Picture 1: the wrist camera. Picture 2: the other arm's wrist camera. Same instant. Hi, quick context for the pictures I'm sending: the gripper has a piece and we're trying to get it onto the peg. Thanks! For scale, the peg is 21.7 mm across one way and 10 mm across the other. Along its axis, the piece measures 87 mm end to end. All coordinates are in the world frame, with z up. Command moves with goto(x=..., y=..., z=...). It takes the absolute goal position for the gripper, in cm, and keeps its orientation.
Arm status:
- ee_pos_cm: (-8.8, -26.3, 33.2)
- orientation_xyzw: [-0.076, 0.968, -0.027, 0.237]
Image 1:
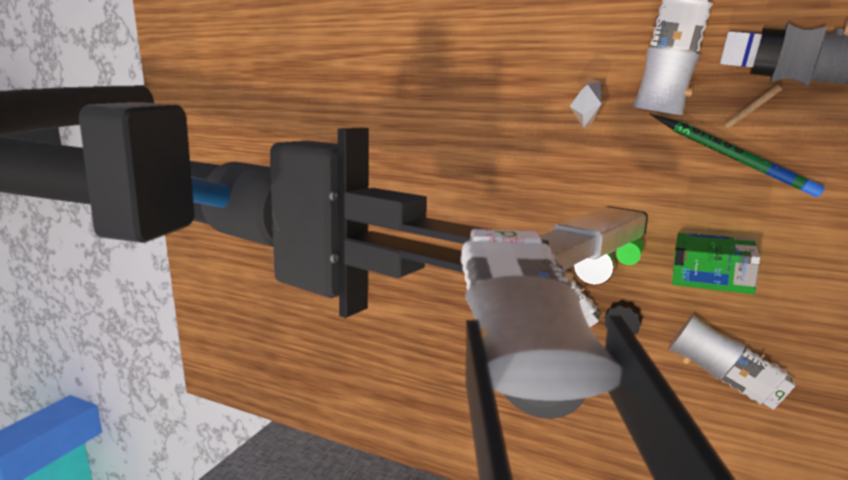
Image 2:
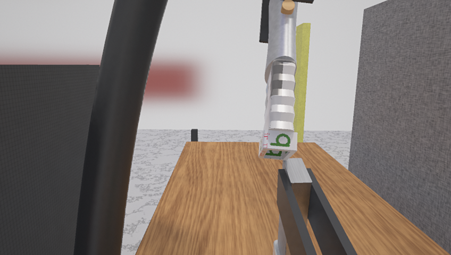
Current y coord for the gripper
-26.3 cm
